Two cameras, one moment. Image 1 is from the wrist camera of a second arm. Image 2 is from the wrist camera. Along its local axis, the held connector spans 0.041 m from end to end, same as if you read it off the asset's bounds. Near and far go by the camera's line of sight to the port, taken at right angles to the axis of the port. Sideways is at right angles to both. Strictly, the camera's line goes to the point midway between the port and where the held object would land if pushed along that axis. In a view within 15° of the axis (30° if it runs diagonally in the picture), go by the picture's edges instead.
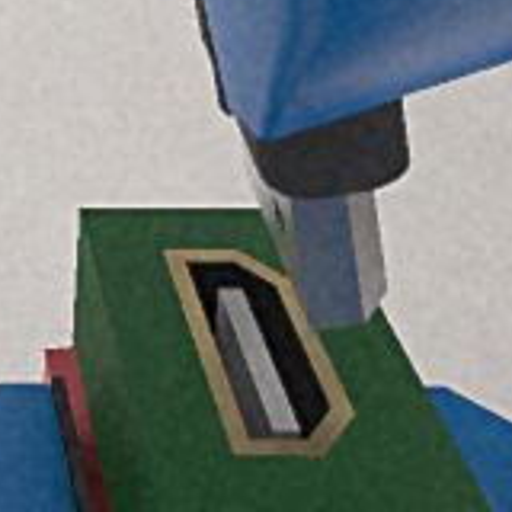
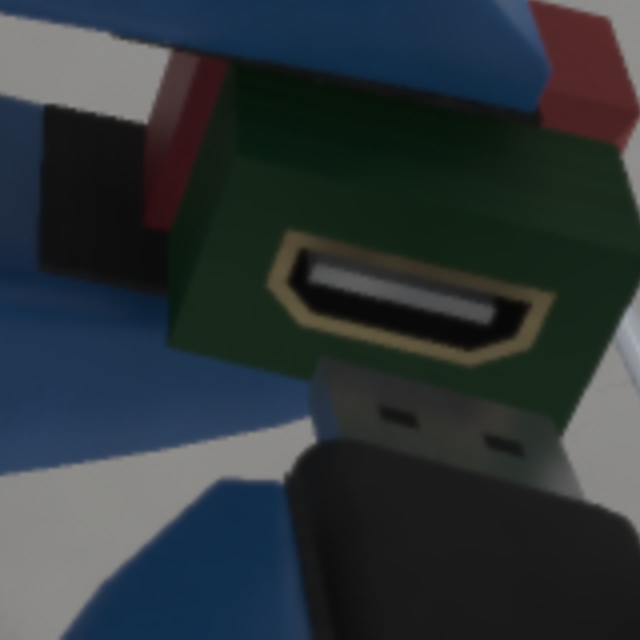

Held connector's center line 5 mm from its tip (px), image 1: (305, 164)
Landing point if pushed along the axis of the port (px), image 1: (309, 322)
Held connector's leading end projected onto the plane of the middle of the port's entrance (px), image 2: (413, 350)
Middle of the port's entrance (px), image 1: (258, 343)

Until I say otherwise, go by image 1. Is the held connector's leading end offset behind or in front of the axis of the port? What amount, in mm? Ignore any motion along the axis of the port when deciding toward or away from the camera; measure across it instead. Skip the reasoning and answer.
Behind, 2.7 mm
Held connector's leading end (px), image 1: (318, 243)
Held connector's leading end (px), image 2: (422, 416)
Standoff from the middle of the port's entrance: 5.1 mm

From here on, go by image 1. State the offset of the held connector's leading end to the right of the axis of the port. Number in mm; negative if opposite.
2.6

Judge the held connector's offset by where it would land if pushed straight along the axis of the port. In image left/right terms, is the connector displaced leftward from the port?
No
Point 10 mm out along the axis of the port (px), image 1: (273, 183)
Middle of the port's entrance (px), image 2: (403, 303)
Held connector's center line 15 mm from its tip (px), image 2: (481, 605)

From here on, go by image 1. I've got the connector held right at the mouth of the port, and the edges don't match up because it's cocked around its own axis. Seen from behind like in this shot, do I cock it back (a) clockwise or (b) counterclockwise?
b
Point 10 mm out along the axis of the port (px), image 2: (422, 438)
